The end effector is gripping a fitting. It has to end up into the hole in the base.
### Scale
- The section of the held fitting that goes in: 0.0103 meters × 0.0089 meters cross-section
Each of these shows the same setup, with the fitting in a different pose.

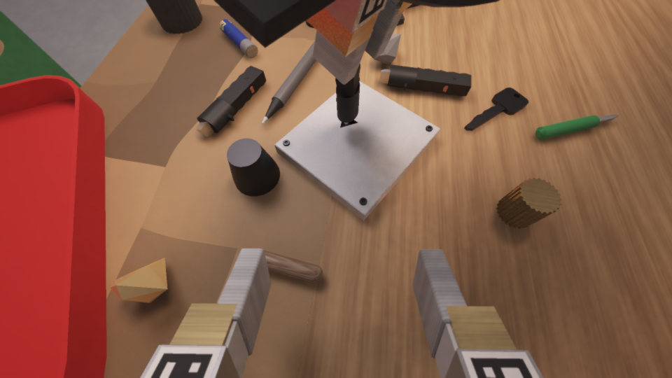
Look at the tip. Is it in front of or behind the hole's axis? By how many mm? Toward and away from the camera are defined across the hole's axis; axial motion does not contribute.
5.2 mm in front
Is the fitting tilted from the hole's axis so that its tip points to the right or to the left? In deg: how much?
1° right
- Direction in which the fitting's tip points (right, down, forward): [0.03, 0.46, 0.89]
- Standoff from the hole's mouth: 7.5 mm

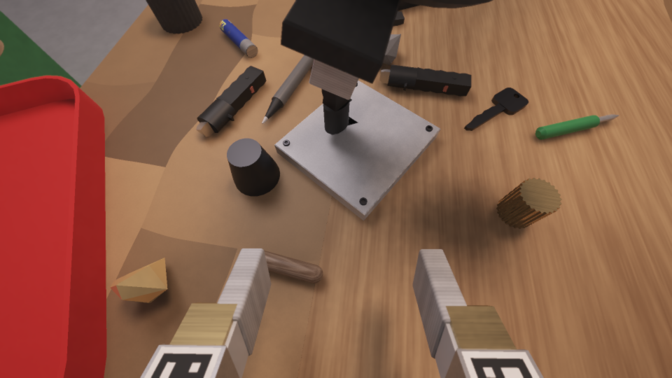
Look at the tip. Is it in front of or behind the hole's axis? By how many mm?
9.4 mm in front
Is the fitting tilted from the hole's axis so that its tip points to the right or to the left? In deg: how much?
1° left
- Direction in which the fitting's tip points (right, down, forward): [0.01, 0.47, 0.88]
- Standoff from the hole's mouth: 1.2 mm

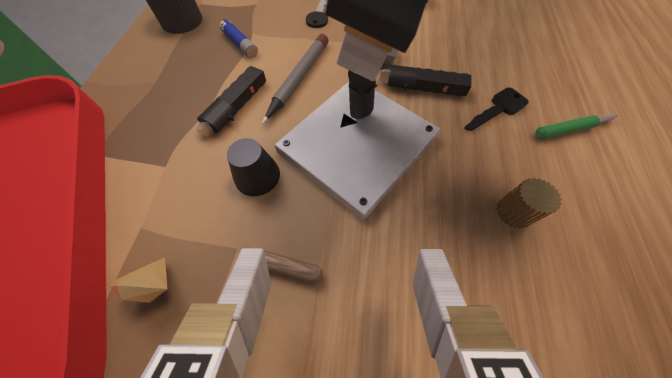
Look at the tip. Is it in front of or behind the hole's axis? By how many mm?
2.7 mm behind
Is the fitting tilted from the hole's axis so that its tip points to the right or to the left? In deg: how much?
4° right
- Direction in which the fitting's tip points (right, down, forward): [0.08, 0.49, 0.87]
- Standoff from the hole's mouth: 1.1 mm

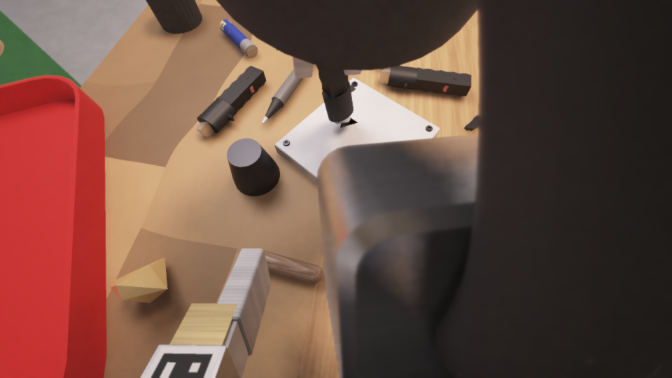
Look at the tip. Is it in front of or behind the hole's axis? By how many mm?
2.9 mm in front
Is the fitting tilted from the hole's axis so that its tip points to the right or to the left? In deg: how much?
8° right
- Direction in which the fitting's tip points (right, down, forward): [0.16, 0.48, 0.86]
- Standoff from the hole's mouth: 3.8 mm

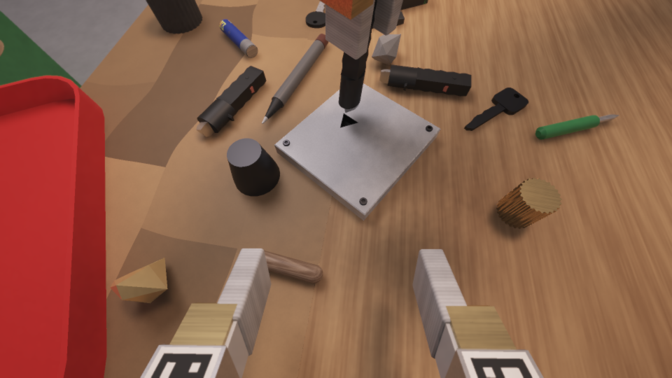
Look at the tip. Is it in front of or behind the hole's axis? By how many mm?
2.6 mm behind
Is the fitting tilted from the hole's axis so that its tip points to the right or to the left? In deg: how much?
5° left
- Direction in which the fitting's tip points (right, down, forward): [-0.07, 0.57, 0.82]
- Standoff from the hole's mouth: 8.1 mm

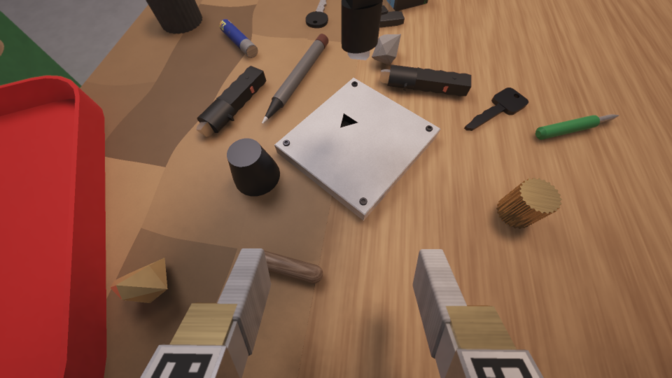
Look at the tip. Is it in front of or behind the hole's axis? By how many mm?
3.9 mm in front
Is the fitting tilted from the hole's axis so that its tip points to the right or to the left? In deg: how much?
0°
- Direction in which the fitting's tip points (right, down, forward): [0.03, 0.45, 0.89]
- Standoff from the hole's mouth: 50.2 mm

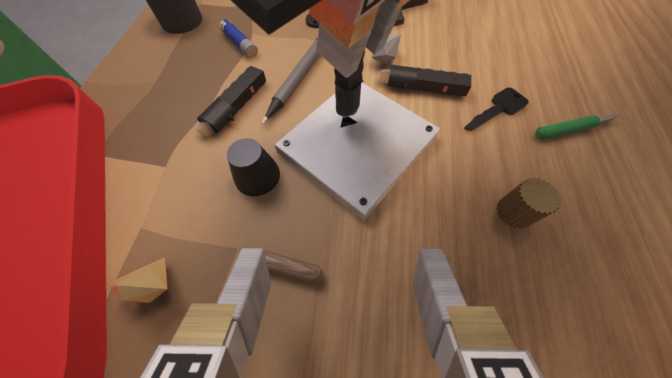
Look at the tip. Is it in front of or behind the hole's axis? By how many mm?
0.0 mm
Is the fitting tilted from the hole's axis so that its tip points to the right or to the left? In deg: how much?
0°
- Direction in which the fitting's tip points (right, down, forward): [0.02, 0.45, 0.89]
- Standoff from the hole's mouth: 6.6 mm

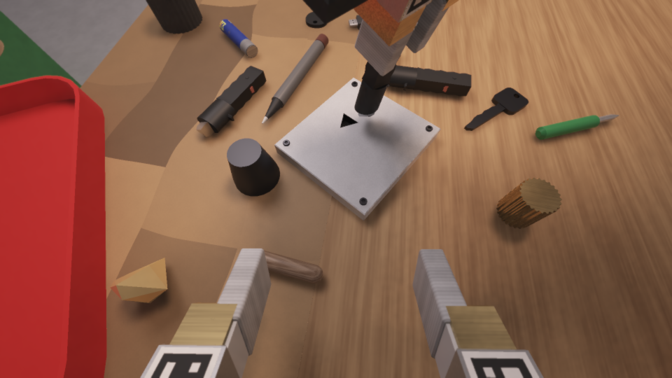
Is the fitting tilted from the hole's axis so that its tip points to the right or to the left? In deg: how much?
10° left
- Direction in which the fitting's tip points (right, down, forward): [-0.16, 0.48, 0.87]
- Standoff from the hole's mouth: 6.5 mm
